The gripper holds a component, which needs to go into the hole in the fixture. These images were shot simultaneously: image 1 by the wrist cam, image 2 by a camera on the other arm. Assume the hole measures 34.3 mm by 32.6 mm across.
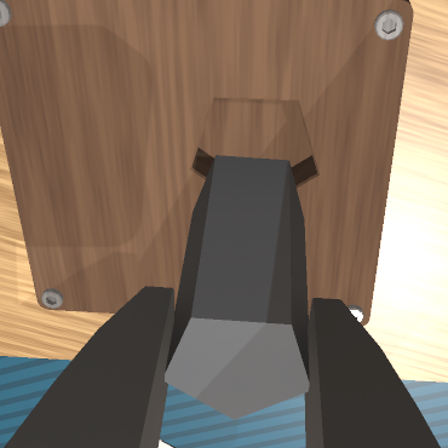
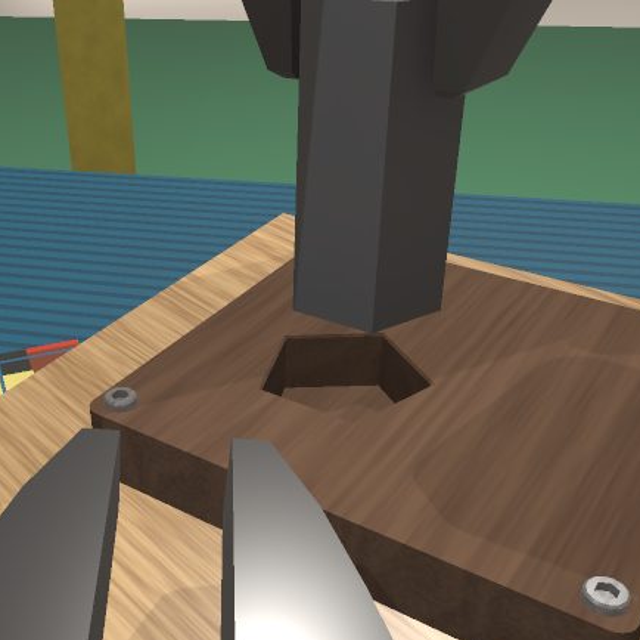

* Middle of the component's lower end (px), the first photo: [249, 200]
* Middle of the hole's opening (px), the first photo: [254, 152]
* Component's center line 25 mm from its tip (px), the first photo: [245, 260]
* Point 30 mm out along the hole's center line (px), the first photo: [245, 209]
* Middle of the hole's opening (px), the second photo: [342, 370]
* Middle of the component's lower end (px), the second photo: [363, 300]
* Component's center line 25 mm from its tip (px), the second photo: [372, 179]
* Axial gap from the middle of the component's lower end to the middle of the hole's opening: 13.3 mm
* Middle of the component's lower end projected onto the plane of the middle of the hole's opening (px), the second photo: [359, 356]
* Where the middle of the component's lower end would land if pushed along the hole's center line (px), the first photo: [253, 175]
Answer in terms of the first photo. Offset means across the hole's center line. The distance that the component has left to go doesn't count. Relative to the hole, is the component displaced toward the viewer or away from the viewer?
Away from the viewer
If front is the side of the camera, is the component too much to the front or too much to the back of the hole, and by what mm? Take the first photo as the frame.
Too much to the back, 7.0 mm.
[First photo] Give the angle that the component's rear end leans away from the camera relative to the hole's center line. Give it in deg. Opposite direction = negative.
3
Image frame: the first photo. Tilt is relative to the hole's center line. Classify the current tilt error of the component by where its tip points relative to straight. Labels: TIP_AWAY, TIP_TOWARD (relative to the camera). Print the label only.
TIP_TOWARD
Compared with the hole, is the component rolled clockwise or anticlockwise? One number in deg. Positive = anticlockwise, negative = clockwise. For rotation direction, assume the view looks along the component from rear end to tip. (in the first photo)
-3
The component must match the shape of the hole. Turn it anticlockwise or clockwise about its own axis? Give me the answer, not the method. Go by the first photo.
Anticlockwise
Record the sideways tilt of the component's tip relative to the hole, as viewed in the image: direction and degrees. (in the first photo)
Left, 3°
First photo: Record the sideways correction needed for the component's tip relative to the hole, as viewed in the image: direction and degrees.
Right, 3°
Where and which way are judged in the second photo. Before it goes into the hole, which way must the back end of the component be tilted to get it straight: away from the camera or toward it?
The back end must be tilted 4° toward the camera.
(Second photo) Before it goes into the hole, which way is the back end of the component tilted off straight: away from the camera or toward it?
The back end is tilted 4° away from the camera.
